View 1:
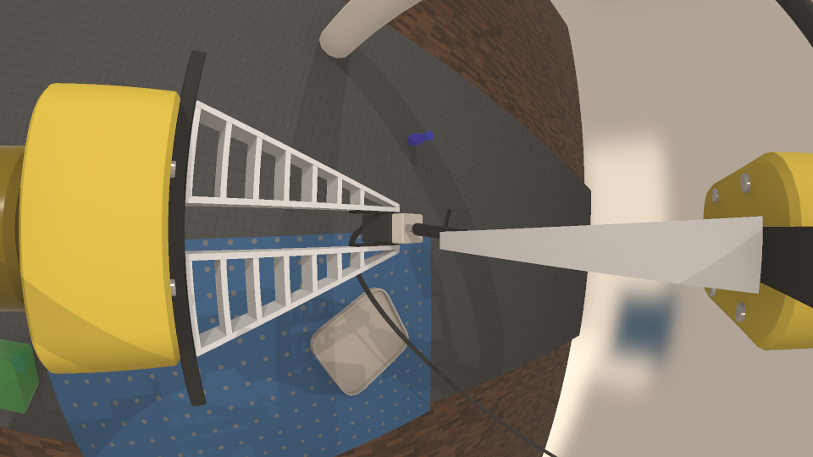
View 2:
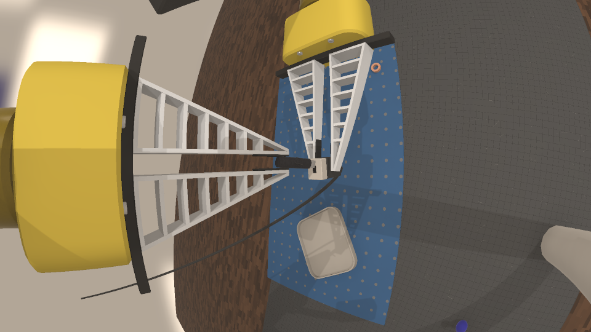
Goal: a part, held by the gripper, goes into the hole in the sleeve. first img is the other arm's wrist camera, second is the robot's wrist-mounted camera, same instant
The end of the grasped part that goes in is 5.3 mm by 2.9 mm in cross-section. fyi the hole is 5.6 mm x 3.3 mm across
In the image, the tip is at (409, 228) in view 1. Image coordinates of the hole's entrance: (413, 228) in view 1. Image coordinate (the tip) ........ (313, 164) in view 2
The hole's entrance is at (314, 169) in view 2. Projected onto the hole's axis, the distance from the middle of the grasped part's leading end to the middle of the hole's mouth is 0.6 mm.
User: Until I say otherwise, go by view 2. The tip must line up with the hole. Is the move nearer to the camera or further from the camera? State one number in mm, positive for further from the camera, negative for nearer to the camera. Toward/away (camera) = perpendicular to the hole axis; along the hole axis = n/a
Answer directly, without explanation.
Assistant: 0.7
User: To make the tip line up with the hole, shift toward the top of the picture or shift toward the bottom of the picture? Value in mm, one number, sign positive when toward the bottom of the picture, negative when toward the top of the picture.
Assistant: 4.1
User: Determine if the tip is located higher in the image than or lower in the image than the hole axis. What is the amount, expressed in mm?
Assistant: higher, 4.1 mm
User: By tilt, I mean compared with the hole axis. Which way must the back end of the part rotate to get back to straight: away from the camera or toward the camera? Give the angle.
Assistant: Toward the camera, 5°
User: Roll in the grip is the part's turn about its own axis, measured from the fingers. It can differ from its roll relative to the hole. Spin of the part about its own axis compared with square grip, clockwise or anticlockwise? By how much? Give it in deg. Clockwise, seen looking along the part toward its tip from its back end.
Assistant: Hard to tell from this view: probably between 18 degrees clockwise and 16 degrees anticlockwise. A closer look or another angle would help.
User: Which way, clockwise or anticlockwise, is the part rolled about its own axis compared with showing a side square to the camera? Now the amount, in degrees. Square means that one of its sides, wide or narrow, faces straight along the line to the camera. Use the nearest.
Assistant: Unclear from this view: probably between 22 degrees clockwise and 22 degrees anticlockwise. A closer look or another angle would help.
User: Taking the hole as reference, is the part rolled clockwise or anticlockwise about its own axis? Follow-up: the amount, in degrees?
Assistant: Can't tell exactly from this view: probably between 39 degrees clockwise and 5 degrees clockwise. A closer look or another angle would help.
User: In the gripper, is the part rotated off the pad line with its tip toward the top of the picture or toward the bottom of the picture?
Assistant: down
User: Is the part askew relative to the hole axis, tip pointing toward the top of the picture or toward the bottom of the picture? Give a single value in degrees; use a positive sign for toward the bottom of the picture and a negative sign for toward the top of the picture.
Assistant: 8
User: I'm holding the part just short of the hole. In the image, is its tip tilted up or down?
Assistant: Down
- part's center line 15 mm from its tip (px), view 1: (434, 231)
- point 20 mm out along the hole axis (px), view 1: (451, 228)
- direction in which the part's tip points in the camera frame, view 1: [-0.71, -0.10, 0.70]
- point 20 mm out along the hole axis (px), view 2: (295, 172)
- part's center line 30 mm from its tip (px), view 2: (281, 162)
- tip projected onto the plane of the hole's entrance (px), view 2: (314, 164)
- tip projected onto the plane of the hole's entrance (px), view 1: (408, 228)
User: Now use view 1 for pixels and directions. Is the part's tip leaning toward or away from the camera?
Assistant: It's leaning away from the camera.
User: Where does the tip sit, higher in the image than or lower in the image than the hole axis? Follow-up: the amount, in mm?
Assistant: higher, 0.2 mm
